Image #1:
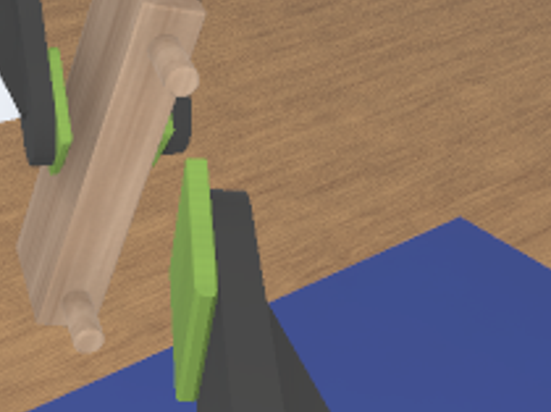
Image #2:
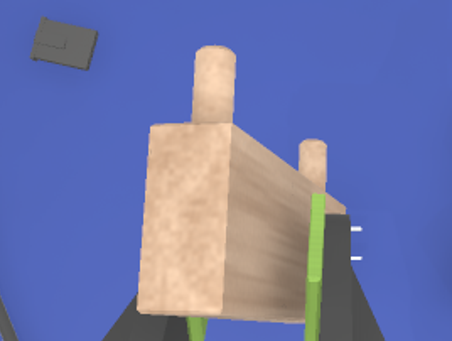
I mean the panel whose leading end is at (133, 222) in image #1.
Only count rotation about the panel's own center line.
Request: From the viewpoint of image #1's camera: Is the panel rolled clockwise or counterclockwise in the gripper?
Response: Clockwise
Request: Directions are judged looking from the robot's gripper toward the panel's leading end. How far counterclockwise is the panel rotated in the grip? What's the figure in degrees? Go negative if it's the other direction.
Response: 15
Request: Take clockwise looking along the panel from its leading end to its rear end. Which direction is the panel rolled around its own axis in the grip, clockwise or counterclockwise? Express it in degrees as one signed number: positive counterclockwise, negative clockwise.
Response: -15
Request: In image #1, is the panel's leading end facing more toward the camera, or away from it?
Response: Toward
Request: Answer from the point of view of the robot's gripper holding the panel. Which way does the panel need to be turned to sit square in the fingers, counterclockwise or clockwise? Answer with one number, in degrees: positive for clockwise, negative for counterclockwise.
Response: 15
